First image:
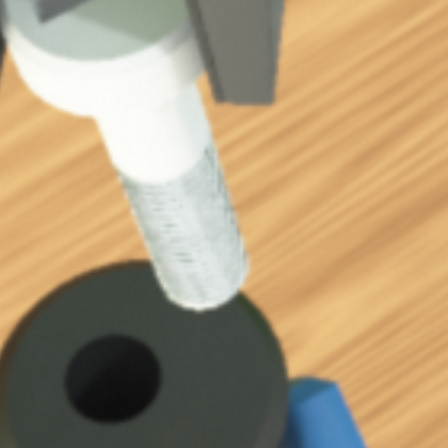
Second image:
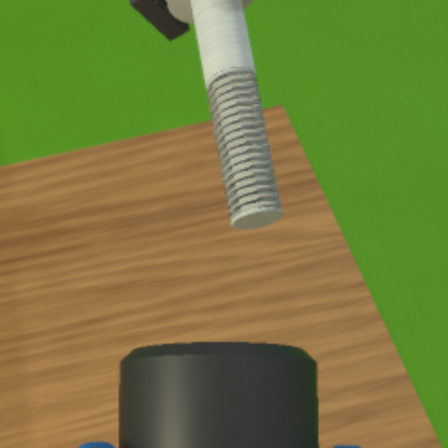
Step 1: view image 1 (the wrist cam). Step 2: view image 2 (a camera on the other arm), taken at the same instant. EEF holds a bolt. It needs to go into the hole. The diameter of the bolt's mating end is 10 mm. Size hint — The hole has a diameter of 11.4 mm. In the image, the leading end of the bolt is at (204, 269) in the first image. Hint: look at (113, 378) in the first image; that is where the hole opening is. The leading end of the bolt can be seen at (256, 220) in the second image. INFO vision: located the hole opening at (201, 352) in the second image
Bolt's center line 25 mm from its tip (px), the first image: (165, 155)
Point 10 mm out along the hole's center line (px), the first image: (111, 343)
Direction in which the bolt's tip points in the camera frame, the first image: [0.00, 0.60, 0.80]
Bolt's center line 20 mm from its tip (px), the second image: (238, 122)
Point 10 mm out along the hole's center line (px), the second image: (201, 299)
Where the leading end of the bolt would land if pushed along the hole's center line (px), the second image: (258, 351)
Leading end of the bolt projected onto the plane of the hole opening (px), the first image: (200, 360)
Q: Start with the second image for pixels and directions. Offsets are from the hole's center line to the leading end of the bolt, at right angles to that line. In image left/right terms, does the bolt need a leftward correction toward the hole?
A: Yes
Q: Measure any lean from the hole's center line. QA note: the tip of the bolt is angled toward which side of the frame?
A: Right
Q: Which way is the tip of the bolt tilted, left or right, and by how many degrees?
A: Right, 9 degrees
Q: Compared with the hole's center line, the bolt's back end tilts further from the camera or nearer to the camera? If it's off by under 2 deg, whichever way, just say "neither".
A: Further
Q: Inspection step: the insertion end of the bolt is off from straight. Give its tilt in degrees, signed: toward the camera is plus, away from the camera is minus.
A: 3°
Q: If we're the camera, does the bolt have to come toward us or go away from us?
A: away from us
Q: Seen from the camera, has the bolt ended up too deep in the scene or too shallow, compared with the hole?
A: Too shallow
